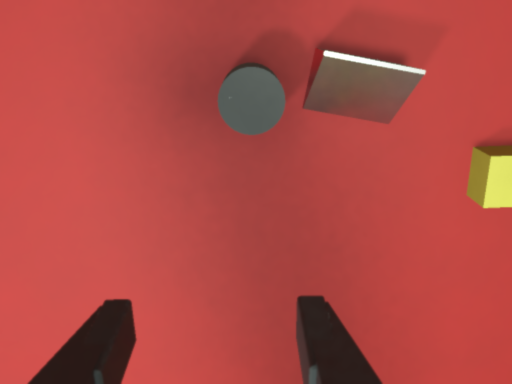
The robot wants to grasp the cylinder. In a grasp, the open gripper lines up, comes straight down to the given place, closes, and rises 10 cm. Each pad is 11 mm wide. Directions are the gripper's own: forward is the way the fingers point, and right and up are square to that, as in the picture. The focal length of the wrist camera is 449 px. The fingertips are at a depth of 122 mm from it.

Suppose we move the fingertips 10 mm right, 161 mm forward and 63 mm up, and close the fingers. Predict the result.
The fingers miss it, and close on air.

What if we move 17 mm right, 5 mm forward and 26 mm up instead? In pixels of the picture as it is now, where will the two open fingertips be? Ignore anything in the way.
(194, 223) and (361, 220)

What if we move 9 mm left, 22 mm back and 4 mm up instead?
(69, 366) and (266, 362)
